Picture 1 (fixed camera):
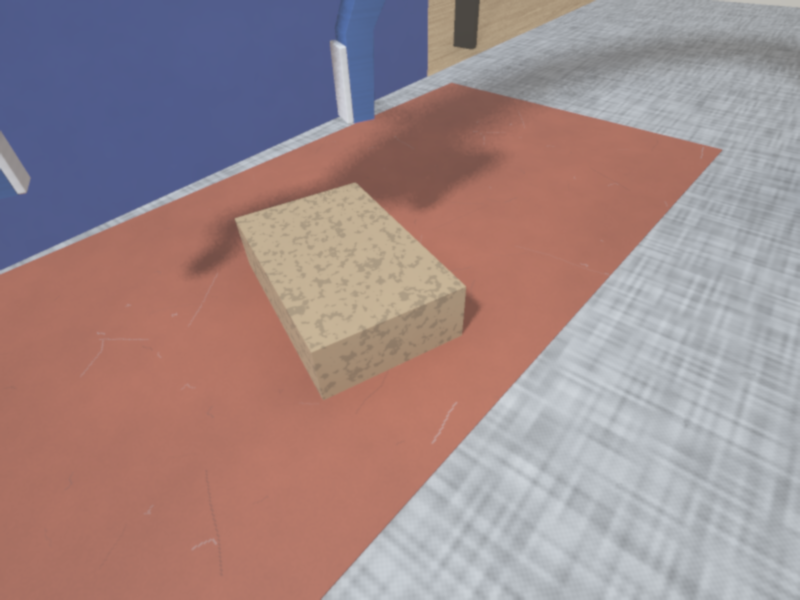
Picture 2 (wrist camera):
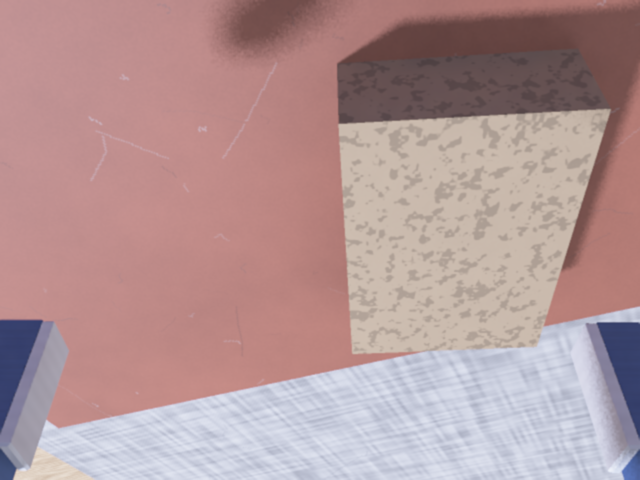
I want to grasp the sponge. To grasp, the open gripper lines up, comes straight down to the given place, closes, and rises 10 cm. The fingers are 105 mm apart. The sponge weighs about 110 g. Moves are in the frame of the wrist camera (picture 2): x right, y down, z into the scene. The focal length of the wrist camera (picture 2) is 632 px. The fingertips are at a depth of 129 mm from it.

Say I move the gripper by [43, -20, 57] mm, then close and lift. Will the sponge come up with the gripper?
Yes
